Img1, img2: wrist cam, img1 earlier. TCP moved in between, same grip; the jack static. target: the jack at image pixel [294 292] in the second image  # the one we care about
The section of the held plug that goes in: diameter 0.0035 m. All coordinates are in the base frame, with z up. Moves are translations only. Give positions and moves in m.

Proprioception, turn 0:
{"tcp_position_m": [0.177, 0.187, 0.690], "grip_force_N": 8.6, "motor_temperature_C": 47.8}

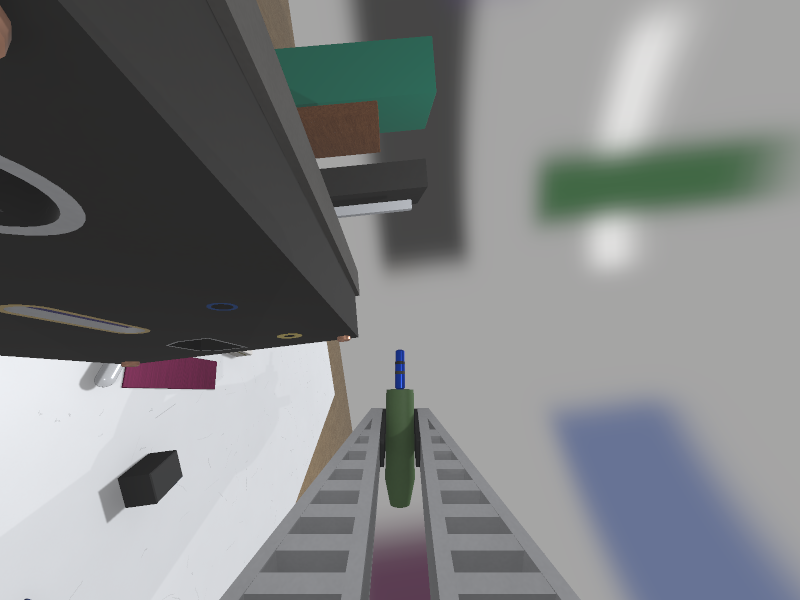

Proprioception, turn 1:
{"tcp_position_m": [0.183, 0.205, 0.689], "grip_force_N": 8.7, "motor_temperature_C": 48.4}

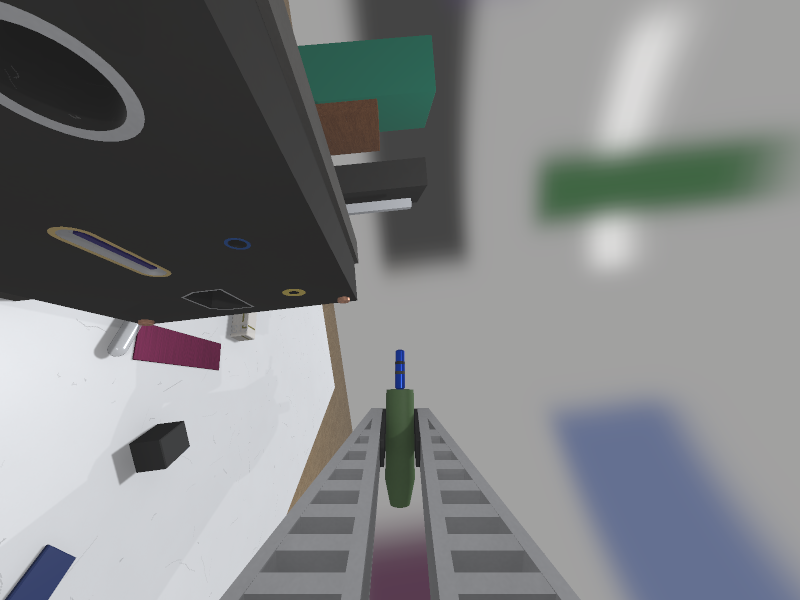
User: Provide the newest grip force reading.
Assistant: 8.7 N

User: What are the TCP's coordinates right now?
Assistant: [0.183, 0.205, 0.689]

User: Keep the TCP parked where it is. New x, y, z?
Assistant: [0.183, 0.205, 0.689]
